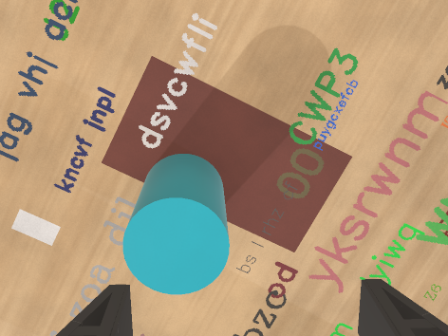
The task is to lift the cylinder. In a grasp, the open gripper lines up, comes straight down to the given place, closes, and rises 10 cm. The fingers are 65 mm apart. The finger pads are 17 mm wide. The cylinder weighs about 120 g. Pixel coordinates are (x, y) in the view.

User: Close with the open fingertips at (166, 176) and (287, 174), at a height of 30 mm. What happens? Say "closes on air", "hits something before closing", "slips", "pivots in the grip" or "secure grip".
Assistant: hits something before closing
